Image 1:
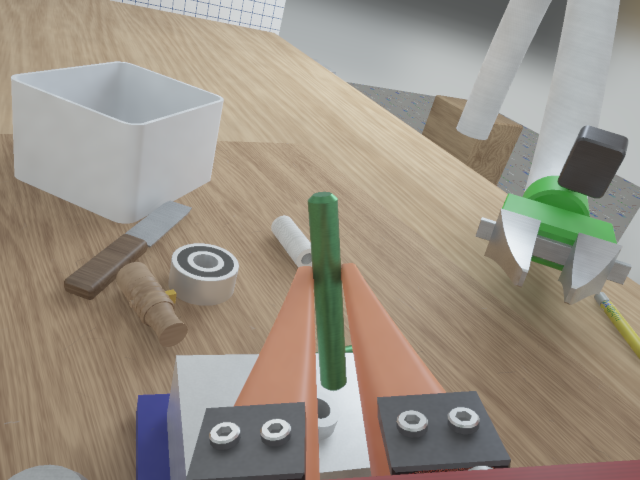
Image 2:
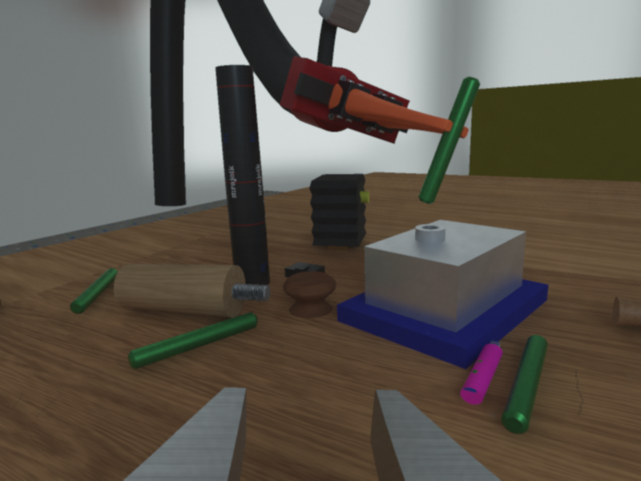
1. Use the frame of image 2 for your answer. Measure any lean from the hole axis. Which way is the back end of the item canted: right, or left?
It's canted right.

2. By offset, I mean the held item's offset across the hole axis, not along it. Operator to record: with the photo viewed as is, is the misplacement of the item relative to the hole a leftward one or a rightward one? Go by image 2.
Leftward
